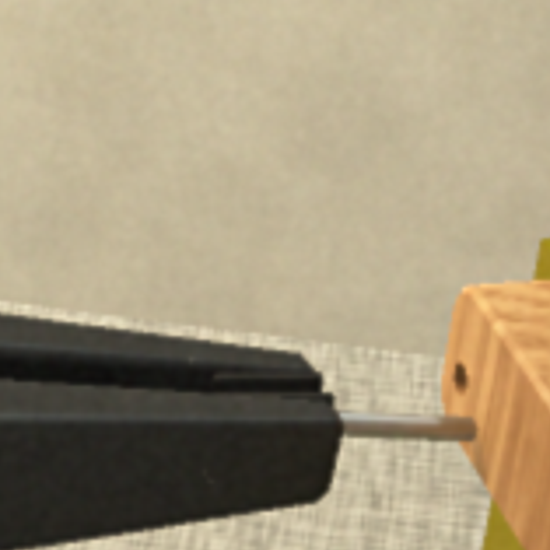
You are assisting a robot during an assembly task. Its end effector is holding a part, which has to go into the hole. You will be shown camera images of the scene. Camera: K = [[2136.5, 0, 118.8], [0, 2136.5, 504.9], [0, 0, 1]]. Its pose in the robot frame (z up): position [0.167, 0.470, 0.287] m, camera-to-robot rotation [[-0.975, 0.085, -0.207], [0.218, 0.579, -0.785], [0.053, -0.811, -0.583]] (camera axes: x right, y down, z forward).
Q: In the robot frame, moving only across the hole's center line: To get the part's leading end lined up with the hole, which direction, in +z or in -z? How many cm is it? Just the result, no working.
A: +z, 0.41 cm
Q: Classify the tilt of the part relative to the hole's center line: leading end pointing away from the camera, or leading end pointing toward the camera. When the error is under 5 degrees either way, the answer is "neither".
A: Away
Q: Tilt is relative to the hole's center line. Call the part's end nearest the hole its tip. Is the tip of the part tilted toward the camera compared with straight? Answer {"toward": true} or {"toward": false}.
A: {"toward": false}
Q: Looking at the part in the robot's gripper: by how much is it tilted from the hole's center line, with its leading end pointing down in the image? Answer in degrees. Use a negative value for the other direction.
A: +7
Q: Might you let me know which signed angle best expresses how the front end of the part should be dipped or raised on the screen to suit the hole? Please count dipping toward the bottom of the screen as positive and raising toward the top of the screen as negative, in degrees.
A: -7°
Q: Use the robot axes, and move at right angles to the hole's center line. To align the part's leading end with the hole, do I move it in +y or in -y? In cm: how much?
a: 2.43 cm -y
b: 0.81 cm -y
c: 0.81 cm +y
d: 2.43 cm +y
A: b
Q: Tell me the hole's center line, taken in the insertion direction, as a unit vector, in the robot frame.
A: [-1.00, 0.00, 0.00]
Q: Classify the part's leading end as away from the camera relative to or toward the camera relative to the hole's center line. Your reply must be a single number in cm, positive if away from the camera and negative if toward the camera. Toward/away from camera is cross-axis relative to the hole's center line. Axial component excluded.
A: -0.44
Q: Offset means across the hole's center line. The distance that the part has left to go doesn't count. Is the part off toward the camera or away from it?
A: toward
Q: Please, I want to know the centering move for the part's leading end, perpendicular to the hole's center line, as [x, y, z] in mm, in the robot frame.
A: [0.0, -8.1, 4.1]
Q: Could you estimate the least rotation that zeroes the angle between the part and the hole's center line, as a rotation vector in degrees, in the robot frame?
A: [0, 10, -3]
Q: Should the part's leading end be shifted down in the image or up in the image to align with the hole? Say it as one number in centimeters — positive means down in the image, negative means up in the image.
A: -0.80
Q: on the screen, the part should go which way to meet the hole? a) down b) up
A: b
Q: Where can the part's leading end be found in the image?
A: x=472, y=429
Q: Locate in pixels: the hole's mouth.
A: x=460, y=379
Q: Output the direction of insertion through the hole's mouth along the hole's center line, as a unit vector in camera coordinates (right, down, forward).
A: [0.97, -0.08, 0.21]
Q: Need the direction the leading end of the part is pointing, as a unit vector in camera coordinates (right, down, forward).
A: [0.94, 0.03, 0.35]
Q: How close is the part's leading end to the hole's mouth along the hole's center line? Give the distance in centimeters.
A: 0.04 cm
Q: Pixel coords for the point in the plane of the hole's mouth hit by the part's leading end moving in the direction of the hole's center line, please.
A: x=474, y=429
